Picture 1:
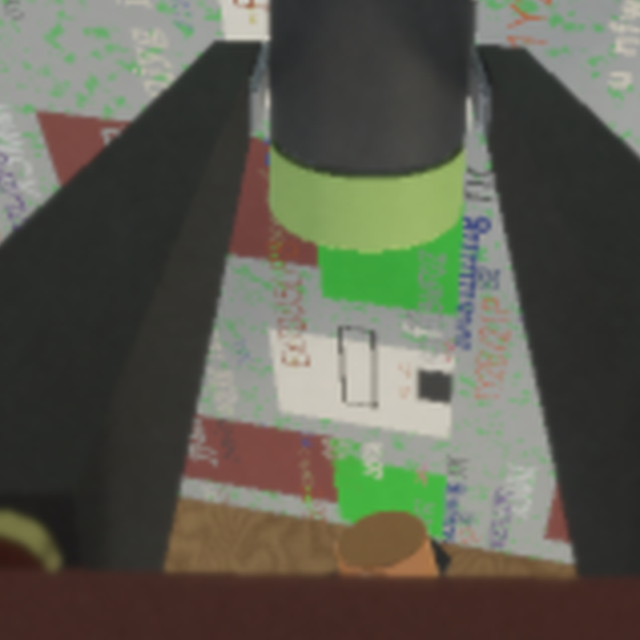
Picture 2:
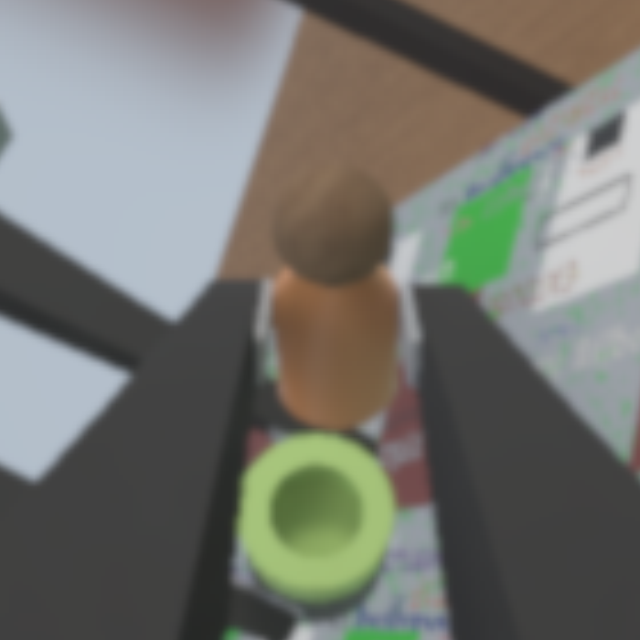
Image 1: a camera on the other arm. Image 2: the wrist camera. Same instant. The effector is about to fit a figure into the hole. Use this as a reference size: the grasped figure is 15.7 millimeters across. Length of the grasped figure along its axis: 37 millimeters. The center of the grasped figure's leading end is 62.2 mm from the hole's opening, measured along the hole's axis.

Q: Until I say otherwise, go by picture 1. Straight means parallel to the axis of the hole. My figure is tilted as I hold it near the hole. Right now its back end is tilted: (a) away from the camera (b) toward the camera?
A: b
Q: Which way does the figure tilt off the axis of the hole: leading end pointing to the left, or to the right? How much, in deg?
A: 14.2 deg left
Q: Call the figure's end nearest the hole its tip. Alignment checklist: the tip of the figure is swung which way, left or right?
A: left
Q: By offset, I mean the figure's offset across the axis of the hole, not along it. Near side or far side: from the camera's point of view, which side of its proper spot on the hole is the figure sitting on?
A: Far side
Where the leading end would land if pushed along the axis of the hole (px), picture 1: (391, 201)
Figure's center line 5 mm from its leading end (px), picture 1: (386, 563)
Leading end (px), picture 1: (380, 537)
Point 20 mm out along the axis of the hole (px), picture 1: (363, 323)
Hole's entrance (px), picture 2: (316, 510)
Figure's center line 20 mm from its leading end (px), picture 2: (335, 283)
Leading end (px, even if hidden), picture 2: (337, 381)
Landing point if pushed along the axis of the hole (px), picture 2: (331, 495)
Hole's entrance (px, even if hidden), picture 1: (366, 205)
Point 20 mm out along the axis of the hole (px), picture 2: (316, 482)
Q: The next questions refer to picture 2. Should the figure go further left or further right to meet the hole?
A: left
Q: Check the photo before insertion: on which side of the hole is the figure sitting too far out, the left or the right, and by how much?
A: The right, 3 mm
